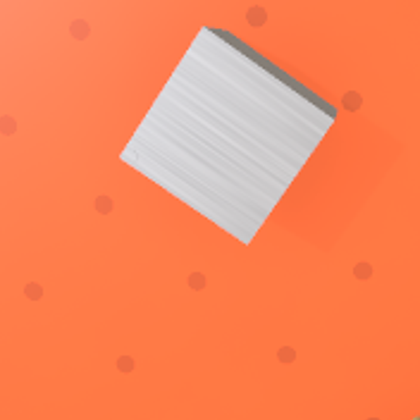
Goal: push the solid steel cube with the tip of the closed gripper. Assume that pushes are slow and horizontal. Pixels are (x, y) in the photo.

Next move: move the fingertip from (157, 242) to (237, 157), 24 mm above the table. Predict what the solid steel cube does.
It slides, and turns counterclockwise by about 30° (seen from above).
